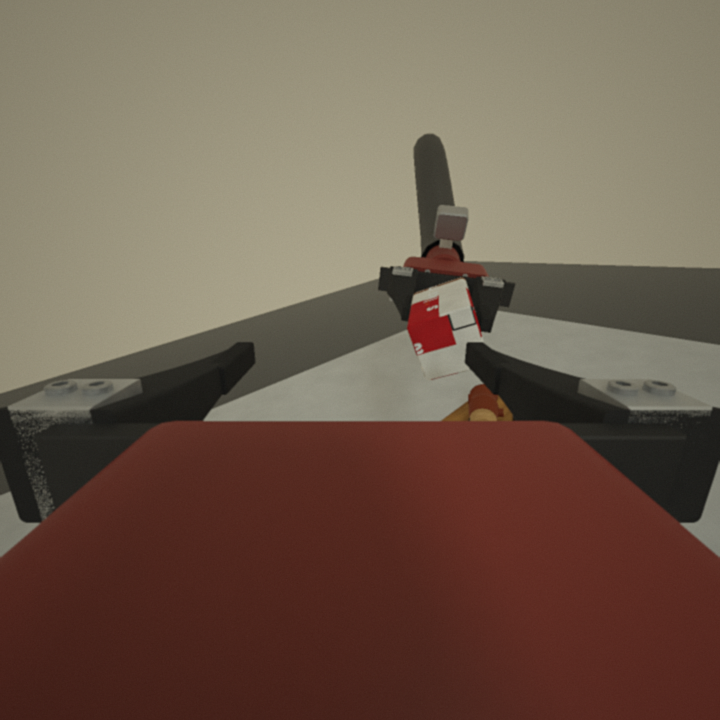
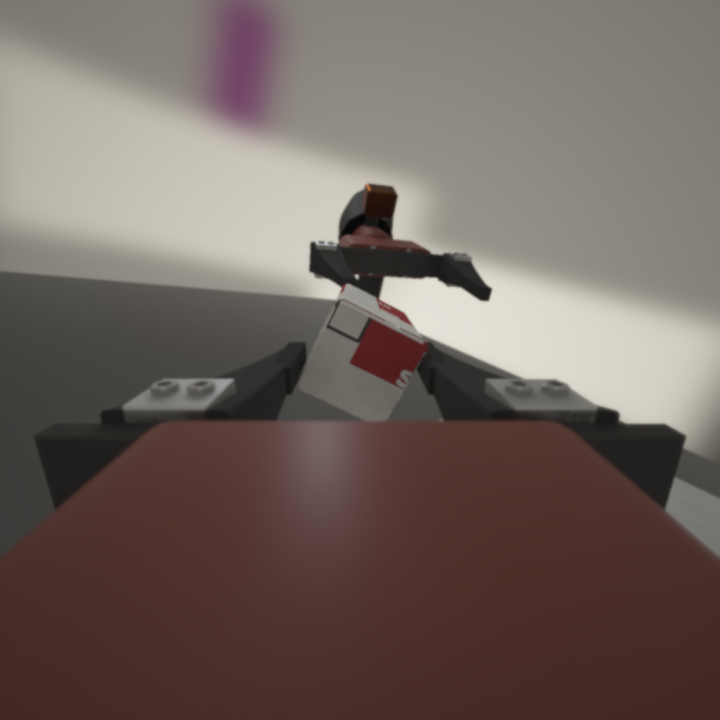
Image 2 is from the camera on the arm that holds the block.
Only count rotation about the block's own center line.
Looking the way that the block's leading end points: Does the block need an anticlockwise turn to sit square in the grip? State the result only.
Yes
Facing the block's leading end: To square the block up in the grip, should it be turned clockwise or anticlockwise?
Clockwise
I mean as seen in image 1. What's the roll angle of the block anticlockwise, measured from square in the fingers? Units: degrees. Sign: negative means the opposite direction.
27
